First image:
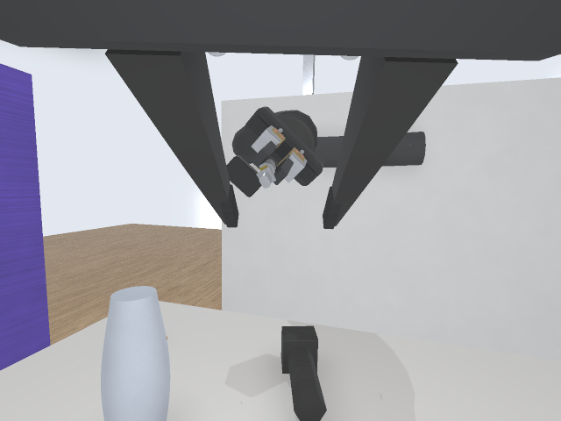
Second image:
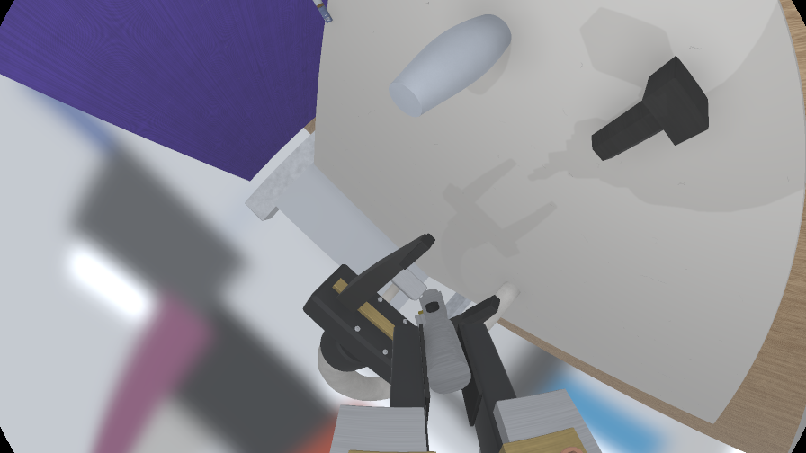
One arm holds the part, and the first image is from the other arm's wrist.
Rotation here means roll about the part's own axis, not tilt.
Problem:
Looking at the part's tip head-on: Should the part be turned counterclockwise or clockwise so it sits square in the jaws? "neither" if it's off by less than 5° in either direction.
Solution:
Counterclockwise

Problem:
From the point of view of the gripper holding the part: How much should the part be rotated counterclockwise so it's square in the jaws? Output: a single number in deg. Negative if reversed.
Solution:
-18

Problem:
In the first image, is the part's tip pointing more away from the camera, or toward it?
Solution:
Toward
